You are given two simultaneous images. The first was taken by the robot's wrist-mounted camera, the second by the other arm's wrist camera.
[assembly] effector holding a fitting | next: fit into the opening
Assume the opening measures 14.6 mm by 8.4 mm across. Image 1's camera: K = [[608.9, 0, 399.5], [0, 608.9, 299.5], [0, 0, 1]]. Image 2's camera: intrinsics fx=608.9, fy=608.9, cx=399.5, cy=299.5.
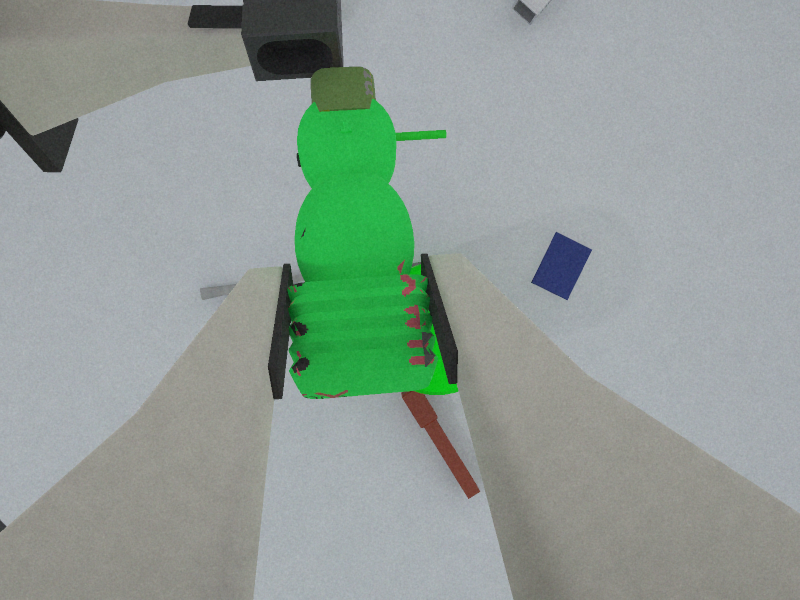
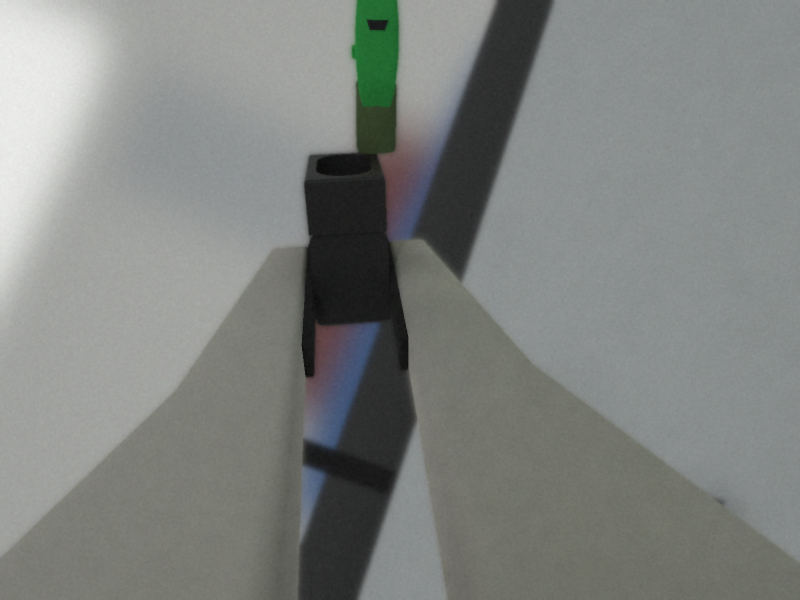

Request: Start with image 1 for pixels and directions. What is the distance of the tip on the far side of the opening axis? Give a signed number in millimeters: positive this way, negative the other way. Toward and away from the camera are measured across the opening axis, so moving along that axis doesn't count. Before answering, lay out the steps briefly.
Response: Image 1: tip at (342, 78), opening at (294, 57)
Image 2: tip at (375, 147), opening at (343, 164)
Let g be the gap along the axis, d the offset away from image 1's camera, and s the offset to the right in image 1
s ≈ 9.2 mm
In image 1 it looks 3.4 mm out along the axis: 0.69 g + 0.72 d - 0.04 s = 3.4
In image 2 it looks 2.5 mm out along the axis: 0.97 g - 0.03 d + 0.22 s = 2.5
Solving: g = 0.6 mm, d = 4.6 mm
Answer: 4.6
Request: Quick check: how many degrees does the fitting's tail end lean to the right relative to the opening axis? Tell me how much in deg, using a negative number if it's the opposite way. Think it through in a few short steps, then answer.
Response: Tip at (342, 78)
50 mm back along its center line: (359, 308)
If it were straight, that would be at (351, 303)
The difference has a component of 9.1 px to the right
At about 5.9 px/mm, that's 9.1 / 5.9 = 1.5 mm
Its tail end leans asin(1.5 / 50) = 2° that way, so its tip points to the left
Answer: 2
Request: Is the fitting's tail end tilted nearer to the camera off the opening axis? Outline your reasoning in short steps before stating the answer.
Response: If it were straight, the fitting would be seen about 45° from end-on
It's seen about 48° from end-on
Its tail end leans 48 - 45 = 3° further from the camera, so its tip points nearer to the camera
Answer: no
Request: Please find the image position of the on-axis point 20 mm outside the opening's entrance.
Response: (294, 139)
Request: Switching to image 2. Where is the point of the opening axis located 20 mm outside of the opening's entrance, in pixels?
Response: (334, 23)
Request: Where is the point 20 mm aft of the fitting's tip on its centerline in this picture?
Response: (376, 16)
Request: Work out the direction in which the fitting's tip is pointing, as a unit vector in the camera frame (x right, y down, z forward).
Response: [-0.02, 0.91, 0.41]
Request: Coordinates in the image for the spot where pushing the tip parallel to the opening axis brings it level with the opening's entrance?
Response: (376, 151)
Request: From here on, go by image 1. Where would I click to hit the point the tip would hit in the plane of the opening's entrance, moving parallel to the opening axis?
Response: (341, 76)
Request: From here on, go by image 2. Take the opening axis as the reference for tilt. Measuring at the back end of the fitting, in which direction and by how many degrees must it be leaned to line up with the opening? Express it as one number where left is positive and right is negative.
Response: +3°
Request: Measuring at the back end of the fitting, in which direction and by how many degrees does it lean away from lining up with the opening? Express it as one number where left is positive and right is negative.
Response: -3°
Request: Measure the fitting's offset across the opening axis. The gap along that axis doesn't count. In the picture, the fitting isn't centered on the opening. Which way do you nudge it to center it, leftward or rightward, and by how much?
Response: Leftward, 5.4 mm
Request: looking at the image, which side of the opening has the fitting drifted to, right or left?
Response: right
